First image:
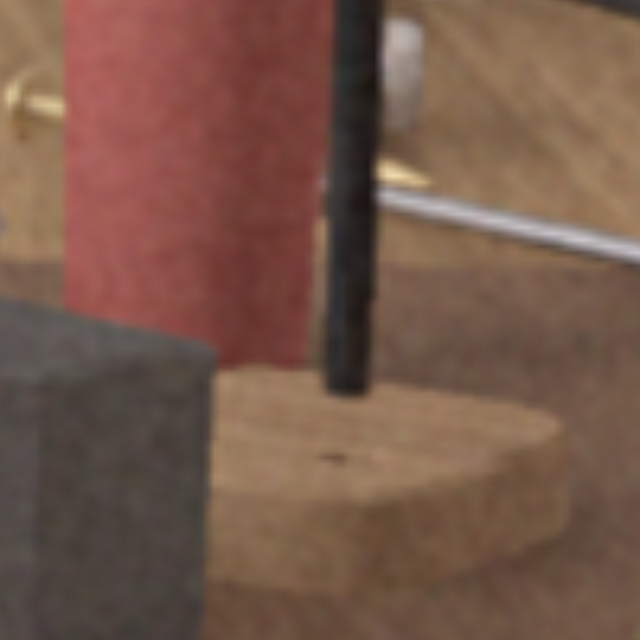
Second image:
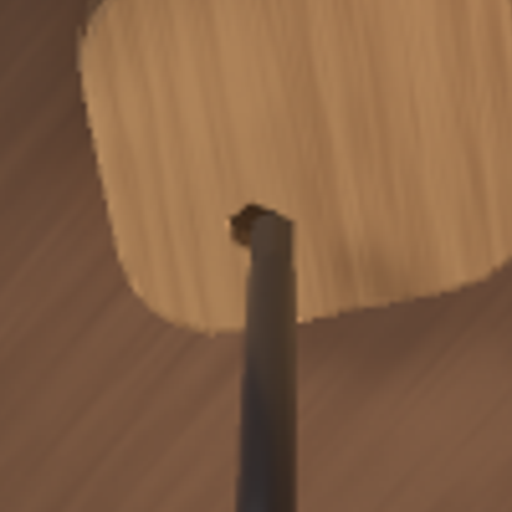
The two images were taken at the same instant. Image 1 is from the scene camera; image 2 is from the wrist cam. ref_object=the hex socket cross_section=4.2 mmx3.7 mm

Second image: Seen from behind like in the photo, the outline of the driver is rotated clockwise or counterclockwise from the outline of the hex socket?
clockwise

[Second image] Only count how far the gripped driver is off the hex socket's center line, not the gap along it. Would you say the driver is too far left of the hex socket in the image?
No

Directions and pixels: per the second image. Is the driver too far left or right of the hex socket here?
right

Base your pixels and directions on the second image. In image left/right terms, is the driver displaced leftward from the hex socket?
No

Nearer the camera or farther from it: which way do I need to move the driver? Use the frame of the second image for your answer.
Farther from it.

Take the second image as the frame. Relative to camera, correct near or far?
Far

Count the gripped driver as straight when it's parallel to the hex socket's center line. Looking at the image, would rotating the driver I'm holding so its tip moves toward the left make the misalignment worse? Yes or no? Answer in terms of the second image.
No
